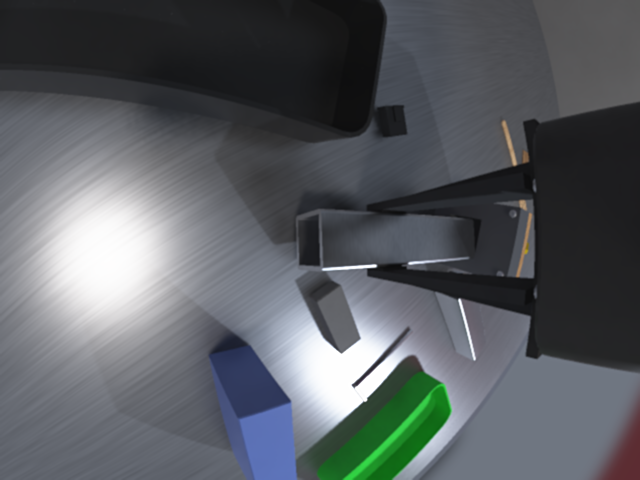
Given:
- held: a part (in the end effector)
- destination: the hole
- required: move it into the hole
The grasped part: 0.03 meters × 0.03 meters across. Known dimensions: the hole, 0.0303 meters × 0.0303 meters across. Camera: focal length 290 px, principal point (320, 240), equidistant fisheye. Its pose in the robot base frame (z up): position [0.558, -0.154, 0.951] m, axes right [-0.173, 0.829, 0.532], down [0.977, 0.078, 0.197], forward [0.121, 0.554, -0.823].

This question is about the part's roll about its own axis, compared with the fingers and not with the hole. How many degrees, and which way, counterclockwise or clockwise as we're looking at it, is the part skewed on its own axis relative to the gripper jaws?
3 degrees counterclockwise

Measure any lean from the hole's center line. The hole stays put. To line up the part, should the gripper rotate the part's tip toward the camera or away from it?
Rotate the tip 5° away from the camera.

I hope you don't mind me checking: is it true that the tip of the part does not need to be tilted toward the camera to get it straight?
Yes

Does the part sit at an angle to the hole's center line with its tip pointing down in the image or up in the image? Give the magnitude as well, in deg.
Up, 6 degrees

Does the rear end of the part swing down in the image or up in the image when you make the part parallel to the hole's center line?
Up

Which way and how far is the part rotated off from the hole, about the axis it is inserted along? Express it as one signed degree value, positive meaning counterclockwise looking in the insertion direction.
+14°

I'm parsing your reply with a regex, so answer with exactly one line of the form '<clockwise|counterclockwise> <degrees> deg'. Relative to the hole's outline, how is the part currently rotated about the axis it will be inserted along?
counterclockwise 14 deg

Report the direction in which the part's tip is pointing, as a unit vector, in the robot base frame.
[-0.11, 0.99, 0.08]

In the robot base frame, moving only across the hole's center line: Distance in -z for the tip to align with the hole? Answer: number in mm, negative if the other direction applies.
-0.5

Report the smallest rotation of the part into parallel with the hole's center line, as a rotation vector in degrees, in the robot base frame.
[-5, 0, -6]

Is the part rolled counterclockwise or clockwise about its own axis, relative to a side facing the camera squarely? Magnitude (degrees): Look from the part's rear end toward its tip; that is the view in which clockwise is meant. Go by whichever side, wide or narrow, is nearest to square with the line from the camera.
Counterclockwise, 3 degrees

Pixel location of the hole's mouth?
(461, 235)

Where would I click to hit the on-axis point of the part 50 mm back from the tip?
(416, 240)

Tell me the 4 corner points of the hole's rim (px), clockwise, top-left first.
(449, 213), (481, 219), (473, 258), (442, 249)

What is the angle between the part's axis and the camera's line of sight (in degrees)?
35 degrees

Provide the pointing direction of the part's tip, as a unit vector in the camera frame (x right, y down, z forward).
[0.88, -0.01, 0.47]

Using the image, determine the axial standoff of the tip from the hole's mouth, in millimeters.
2.8 mm

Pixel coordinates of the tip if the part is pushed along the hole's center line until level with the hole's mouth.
(460, 239)
